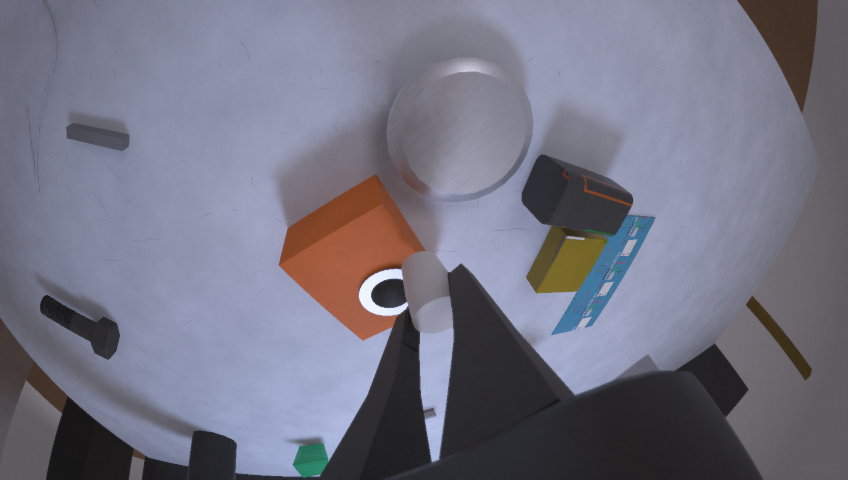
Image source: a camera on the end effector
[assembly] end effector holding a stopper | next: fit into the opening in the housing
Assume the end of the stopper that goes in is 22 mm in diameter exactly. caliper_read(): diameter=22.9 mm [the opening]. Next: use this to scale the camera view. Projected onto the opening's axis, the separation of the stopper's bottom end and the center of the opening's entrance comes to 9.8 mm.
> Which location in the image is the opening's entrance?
(391, 294)

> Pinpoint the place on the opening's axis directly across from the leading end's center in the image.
(394, 307)

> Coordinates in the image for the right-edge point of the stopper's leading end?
(438, 260)

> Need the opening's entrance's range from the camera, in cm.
16.9 cm

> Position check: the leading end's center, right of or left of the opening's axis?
right

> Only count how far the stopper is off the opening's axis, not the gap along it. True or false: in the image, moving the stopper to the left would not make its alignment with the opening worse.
True

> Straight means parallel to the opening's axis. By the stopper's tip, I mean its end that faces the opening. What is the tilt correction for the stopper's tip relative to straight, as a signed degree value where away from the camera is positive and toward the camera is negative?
+3°

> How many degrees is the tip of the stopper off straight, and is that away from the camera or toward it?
3°, toward the camera

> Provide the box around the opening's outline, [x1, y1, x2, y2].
[370, 278, 412, 308]

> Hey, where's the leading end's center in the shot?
(420, 266)

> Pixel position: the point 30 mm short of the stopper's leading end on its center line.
(440, 315)

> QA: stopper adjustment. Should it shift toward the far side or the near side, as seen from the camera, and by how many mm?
Far side, 23.5 mm

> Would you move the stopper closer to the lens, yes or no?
No

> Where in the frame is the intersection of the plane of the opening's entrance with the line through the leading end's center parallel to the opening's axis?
(416, 253)

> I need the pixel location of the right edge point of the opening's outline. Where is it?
(412, 288)

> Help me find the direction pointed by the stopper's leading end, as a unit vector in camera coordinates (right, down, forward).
[-0.29, -0.60, 0.75]

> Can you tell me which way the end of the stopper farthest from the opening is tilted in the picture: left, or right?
Right
